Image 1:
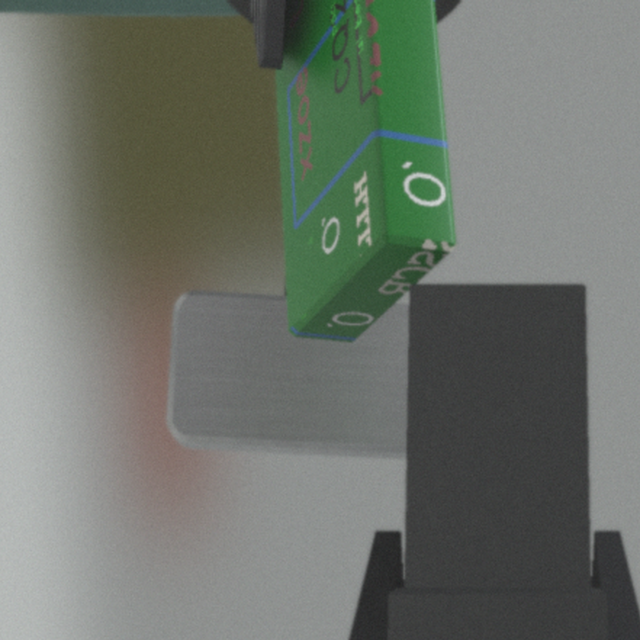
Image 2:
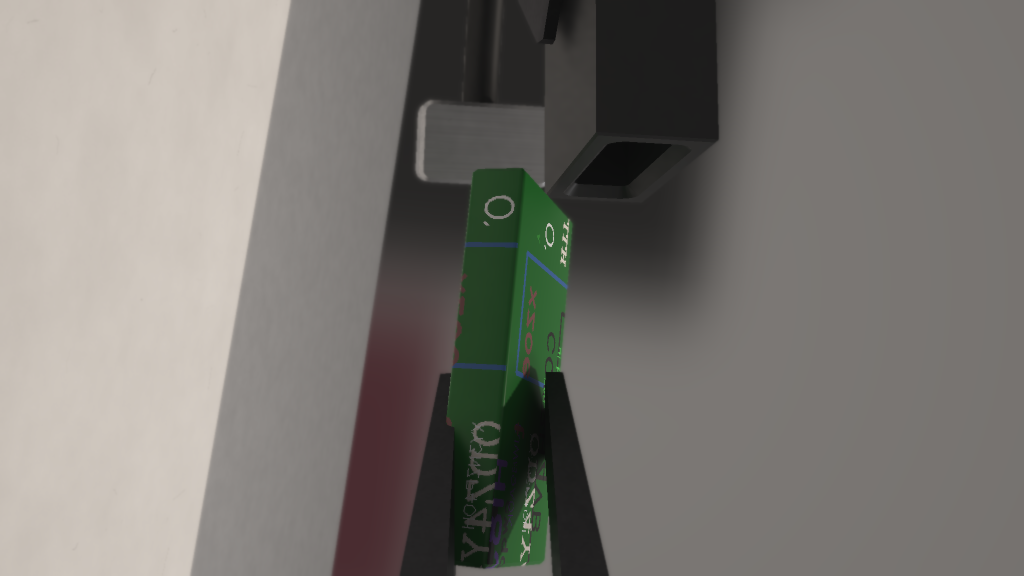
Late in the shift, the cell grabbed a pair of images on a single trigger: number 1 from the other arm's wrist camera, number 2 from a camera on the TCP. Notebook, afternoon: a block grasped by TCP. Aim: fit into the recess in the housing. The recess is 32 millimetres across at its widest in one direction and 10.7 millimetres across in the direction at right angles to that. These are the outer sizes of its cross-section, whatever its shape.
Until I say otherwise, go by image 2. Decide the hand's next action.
Tilt the block's back end 4.5° right and 3.5° farther from the camera, pivoting on its leading end. Turn it 28.1° clockwise, as seen from its back end. Move the block 17.1 mm right and 4.2 mm closer to the camera. Then guide it straight in.
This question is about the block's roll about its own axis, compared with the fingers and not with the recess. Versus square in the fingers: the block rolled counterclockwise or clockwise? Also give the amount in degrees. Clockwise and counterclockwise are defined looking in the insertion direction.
19.1° counterclockwise
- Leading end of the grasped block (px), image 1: (367, 296)
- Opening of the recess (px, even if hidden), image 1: (497, 340)
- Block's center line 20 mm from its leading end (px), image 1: (358, 150)
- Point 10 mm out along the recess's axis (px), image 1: (497, 266)
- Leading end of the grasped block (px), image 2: (526, 196)
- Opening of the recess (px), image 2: (622, 173)
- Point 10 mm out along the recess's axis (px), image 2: (622, 228)
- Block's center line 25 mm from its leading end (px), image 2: (513, 331)
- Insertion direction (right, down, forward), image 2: [0.01, -0.99, 0.16]
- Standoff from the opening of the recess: 3.0 mm
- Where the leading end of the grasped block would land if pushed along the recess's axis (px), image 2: (526, 180)
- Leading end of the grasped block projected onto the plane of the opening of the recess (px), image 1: (367, 319)
